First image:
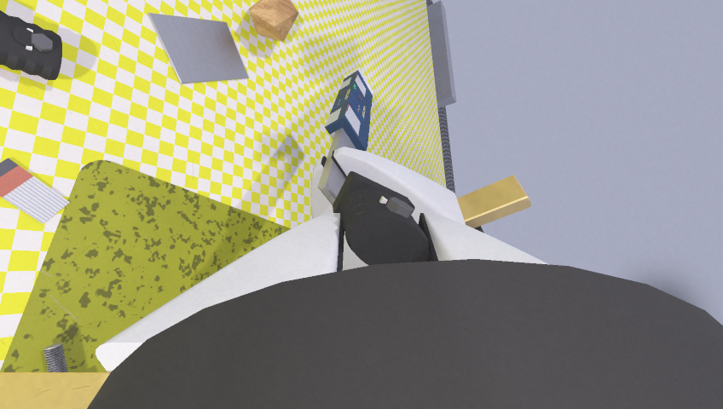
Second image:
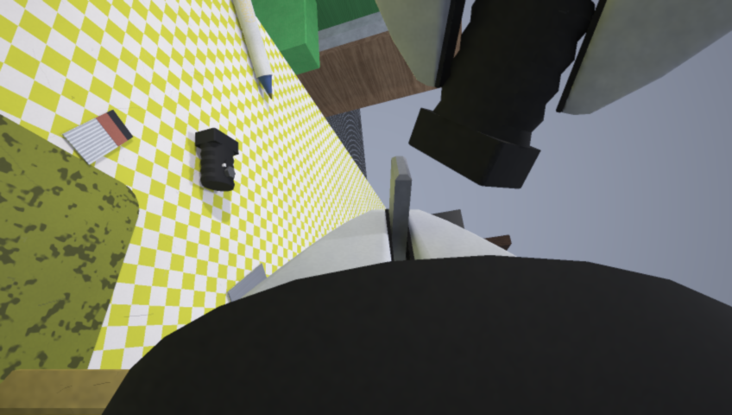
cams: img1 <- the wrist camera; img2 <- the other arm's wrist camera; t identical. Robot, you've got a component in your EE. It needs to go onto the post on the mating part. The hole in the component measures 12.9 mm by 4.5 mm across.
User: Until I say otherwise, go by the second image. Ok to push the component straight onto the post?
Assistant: No. Swing the component's rear end 15° left and 11° to the near side, pivoting on its leading end. Turn it 31° clockwise, as seen from its rear end. Move the component 13.0 mm left and 3.4 mm to the far side. Then slide it straight on.
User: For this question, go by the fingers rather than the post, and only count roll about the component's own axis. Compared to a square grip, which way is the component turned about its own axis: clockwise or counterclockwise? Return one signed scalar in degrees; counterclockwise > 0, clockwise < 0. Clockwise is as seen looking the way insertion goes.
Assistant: -26
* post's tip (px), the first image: (331, 199)
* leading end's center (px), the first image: (370, 202)
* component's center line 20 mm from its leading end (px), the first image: (381, 227)
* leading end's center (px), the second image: (460, 165)
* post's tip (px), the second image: (401, 164)
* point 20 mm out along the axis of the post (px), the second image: (406, 72)
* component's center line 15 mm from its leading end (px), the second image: (491, 93)
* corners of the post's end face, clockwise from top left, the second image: (395, 156), (403, 156), (407, 174), (399, 174)
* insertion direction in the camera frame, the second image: [0.00, 0.85, 0.53]
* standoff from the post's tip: 2.6 mm
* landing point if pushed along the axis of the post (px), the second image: (459, 176)
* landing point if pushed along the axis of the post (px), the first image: (371, 197)
